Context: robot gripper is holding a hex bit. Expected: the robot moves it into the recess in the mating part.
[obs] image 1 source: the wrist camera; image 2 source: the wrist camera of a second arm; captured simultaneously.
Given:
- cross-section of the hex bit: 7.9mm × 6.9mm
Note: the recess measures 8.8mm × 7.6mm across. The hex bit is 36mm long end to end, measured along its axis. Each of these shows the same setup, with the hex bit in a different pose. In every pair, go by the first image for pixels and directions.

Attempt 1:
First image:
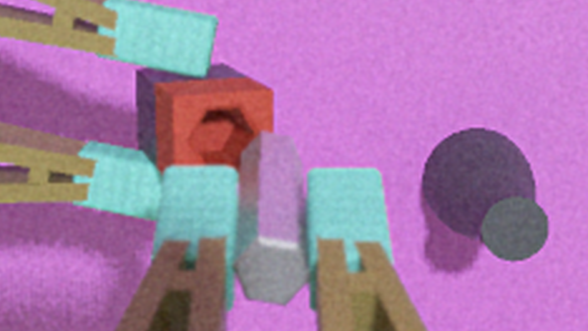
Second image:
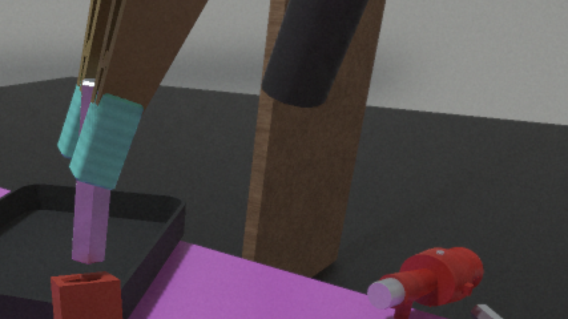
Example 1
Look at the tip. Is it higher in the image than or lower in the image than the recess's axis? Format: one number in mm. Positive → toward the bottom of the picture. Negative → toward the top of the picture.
2.1
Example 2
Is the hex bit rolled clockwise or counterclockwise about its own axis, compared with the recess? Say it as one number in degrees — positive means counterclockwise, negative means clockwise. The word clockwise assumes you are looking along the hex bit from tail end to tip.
-11
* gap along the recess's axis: 3.6 mm

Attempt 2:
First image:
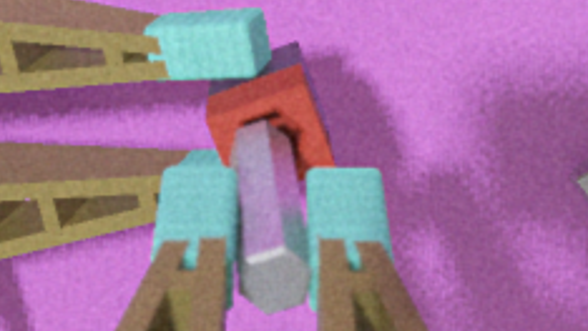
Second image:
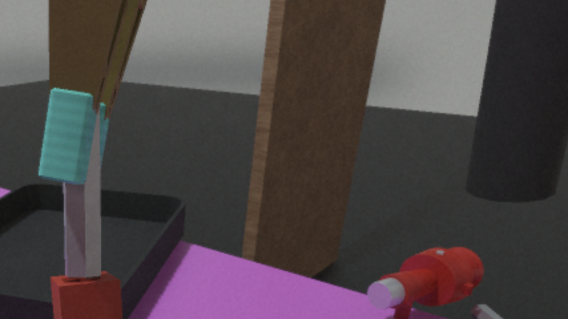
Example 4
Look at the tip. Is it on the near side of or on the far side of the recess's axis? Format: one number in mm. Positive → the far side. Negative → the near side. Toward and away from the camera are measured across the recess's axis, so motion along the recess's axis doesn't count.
0.2
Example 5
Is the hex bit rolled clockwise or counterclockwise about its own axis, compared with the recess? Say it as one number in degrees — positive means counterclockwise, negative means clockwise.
-2
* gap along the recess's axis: 0.4 mm

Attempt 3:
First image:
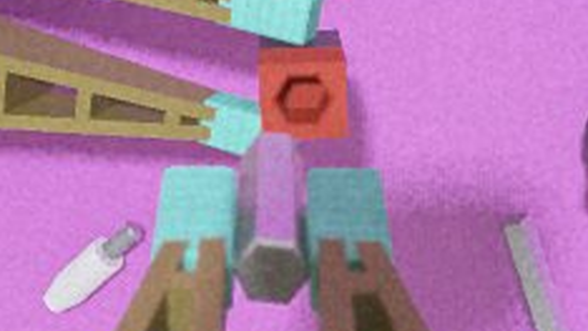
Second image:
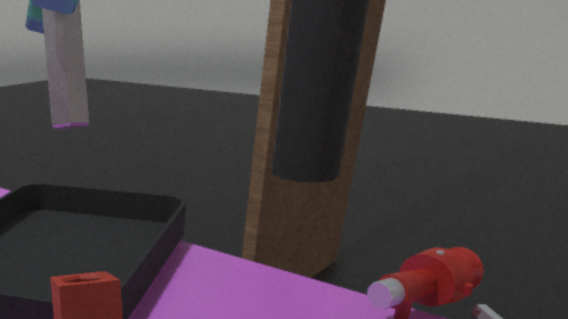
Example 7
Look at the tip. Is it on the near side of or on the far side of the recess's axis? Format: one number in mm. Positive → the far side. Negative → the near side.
-1.1
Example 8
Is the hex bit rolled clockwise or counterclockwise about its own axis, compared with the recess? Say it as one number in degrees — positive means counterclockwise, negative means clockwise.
-8
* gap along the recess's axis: 29.5 mm

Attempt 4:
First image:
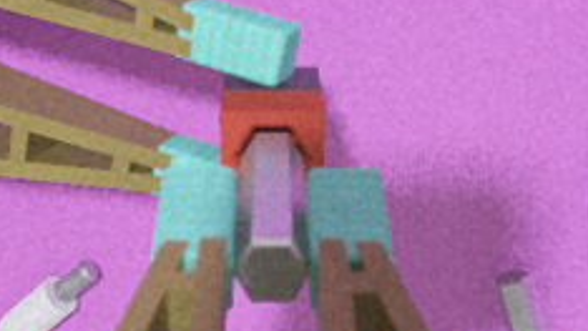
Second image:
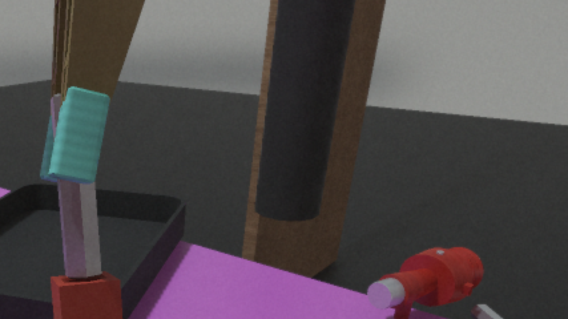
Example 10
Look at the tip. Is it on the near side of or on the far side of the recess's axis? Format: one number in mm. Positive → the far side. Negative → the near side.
0.0
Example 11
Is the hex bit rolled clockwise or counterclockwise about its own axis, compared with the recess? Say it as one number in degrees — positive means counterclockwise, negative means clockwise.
0
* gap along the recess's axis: 0.4 mm

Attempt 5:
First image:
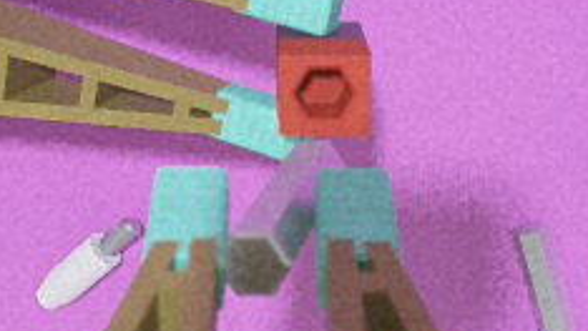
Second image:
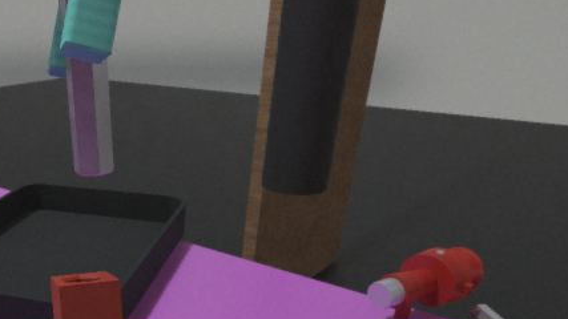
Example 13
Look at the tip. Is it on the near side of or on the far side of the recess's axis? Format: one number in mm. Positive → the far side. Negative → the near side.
3.1
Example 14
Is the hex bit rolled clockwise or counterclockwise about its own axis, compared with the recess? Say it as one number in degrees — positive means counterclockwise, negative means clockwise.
4
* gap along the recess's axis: 20.9 mm
